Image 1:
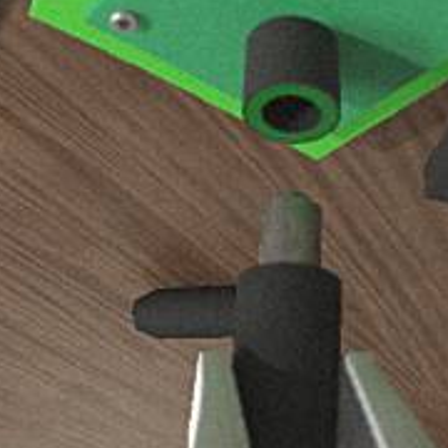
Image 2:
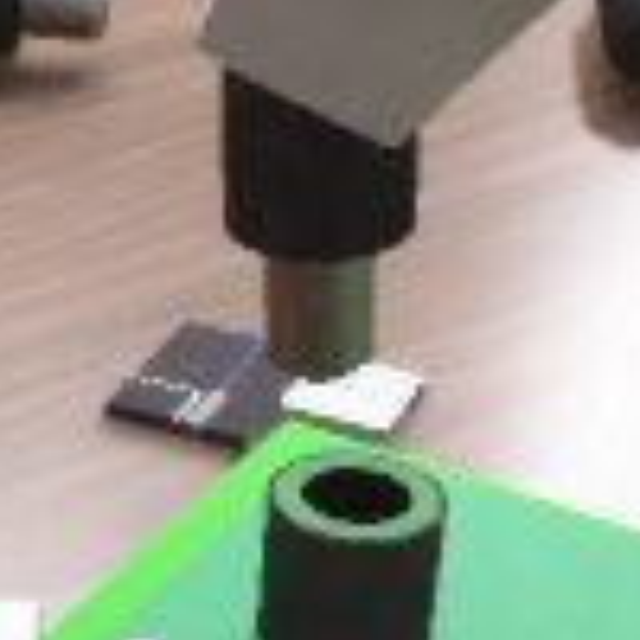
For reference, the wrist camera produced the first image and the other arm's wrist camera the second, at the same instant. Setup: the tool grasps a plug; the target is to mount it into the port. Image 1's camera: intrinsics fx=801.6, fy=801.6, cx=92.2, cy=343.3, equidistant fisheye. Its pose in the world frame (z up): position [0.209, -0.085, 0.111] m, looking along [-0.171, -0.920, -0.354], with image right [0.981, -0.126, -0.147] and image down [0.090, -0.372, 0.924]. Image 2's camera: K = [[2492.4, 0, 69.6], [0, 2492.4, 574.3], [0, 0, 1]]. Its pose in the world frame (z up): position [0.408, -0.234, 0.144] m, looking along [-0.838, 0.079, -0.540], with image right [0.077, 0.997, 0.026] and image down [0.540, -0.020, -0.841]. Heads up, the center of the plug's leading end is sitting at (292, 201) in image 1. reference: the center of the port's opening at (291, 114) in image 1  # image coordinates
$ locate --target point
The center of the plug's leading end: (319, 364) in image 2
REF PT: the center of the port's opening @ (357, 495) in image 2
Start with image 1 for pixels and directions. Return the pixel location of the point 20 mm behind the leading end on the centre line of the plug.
(288, 320)
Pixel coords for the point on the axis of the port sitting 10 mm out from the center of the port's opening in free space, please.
(290, 163)
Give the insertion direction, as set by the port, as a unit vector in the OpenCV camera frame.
[0.15, -0.92, 0.35]
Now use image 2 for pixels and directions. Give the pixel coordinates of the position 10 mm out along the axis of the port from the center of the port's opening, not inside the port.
(366, 399)
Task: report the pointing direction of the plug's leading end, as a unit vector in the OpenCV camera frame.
[0.05, 0.83, 0.56]
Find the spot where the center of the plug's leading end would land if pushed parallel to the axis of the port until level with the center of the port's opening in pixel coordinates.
(307, 501)
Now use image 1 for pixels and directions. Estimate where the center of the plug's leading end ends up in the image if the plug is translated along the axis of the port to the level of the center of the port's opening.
(294, 132)
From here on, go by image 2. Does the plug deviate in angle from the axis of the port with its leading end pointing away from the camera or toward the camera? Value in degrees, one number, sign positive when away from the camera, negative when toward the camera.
1.9
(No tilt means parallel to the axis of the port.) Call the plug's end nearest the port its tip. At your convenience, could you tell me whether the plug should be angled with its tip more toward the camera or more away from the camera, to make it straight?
Toward
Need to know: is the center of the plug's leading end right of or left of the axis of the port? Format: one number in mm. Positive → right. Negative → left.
-4.4
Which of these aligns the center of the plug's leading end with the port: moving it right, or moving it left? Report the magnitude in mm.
4.4 mm right
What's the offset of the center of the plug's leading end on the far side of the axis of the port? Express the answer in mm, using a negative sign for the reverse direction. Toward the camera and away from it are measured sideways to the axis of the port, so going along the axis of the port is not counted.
-1.8
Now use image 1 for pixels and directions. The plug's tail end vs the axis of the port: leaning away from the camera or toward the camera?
Away
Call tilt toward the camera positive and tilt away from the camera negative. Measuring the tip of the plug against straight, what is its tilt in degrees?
+4.7°
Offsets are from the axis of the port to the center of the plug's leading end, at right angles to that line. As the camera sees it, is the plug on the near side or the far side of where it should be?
the far side
